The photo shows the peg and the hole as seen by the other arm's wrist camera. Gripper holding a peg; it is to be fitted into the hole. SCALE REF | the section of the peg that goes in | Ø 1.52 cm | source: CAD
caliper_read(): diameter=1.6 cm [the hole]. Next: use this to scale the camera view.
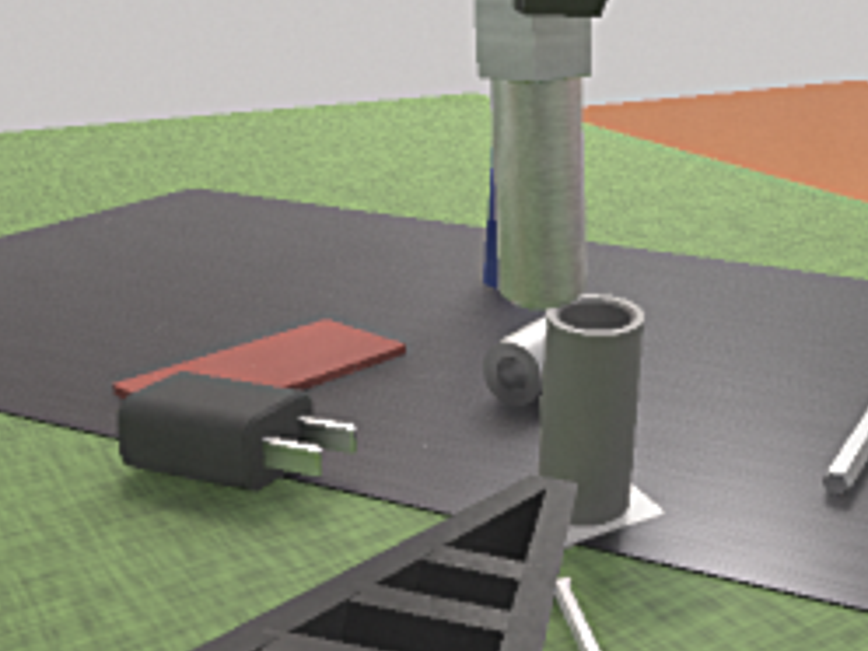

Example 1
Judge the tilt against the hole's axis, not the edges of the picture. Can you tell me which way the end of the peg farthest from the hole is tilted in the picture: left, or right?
Left
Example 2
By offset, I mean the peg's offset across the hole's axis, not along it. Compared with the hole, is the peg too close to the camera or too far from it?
Too close
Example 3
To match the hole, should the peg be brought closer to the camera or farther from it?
Farther
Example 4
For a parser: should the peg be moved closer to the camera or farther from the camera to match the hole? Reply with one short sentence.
It should be moved farther from the camera.
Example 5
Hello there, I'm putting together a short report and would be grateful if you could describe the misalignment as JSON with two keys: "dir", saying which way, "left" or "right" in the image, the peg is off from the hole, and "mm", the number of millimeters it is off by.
{"dir": "left", "mm": 10.0}
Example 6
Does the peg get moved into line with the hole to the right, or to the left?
right
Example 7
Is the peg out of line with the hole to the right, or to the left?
left
